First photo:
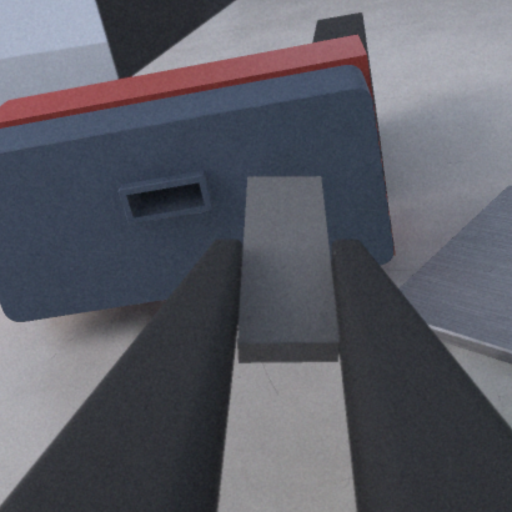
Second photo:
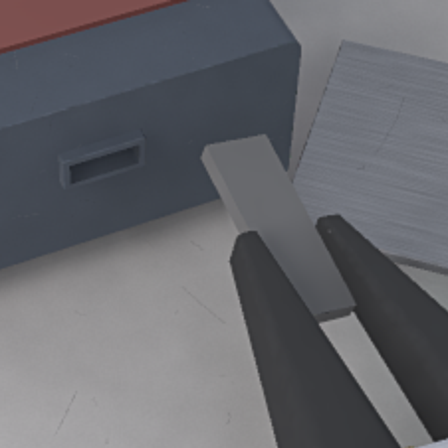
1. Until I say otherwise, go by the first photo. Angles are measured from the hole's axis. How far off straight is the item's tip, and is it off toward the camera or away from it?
8°, toward the camera

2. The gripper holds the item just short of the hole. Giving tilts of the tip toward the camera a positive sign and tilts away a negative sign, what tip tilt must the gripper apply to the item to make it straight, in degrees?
-8°

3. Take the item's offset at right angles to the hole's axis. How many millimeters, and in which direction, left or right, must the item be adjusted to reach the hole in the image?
33.0 mm, left

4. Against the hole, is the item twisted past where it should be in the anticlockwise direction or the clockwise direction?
clockwise

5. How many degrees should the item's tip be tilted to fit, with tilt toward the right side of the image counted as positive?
3°

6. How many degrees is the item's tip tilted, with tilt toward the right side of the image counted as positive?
-3°

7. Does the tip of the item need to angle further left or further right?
Further right

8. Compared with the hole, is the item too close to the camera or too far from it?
Too close
